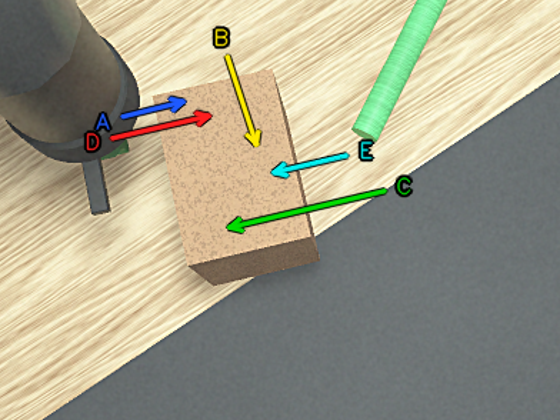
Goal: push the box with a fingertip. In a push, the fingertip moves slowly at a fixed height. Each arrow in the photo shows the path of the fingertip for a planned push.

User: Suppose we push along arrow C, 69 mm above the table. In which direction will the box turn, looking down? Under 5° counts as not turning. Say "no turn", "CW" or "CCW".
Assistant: CW
